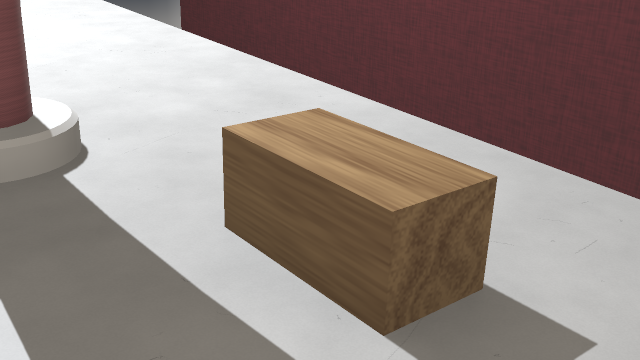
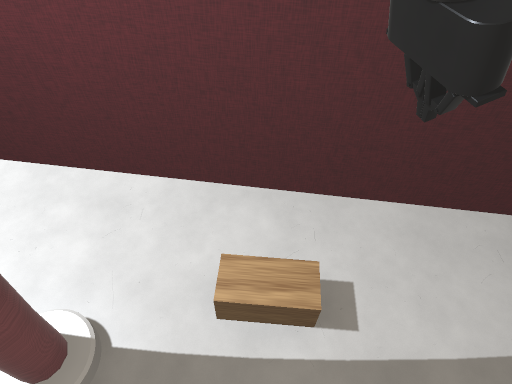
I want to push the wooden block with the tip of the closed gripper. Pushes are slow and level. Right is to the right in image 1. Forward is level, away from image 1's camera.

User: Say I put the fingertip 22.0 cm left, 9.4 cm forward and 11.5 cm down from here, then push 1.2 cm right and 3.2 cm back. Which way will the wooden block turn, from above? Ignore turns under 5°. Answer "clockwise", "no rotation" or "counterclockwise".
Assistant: no rotation
